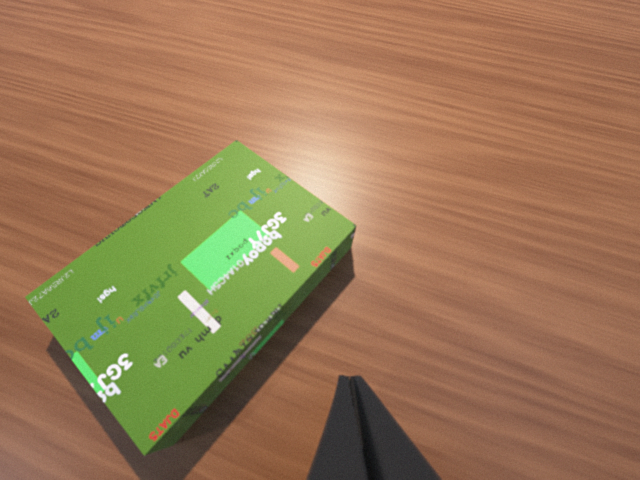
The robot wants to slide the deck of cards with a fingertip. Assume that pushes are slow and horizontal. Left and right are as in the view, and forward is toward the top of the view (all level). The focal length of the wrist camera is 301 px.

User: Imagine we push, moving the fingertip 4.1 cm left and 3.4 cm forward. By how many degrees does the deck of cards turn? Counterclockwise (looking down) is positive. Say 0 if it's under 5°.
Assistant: 0

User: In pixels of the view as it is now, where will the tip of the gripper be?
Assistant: [230, 284]
